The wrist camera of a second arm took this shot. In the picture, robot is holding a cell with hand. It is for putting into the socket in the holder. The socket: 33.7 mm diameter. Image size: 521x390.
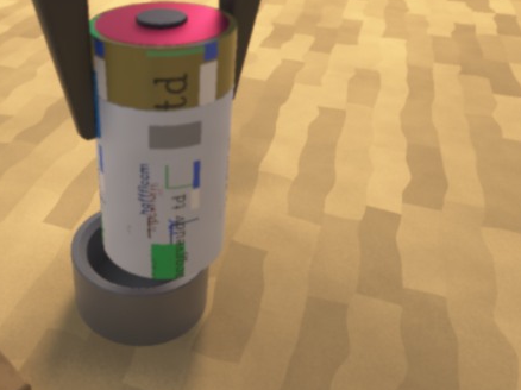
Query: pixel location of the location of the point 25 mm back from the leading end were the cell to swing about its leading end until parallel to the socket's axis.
(164, 161)

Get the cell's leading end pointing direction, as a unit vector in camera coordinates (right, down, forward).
[0.03, 0.86, 0.50]

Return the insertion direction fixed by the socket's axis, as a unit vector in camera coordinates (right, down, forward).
[0.01, 0.85, 0.53]

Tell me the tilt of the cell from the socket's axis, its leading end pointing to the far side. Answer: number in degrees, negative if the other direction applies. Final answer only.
-2

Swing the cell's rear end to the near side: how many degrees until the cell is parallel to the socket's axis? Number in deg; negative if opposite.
2

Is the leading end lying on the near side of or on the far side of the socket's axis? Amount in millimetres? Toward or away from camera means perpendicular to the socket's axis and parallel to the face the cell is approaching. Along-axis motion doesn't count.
13 mm to the near side

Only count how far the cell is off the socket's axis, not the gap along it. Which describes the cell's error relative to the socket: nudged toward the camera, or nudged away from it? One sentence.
It's nudged toward the camera.

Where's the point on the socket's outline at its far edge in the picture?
(141, 209)

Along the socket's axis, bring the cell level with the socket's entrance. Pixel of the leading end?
(162, 274)

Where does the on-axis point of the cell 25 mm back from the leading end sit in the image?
(162, 160)

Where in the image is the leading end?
(163, 237)

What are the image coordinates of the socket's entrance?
(140, 243)
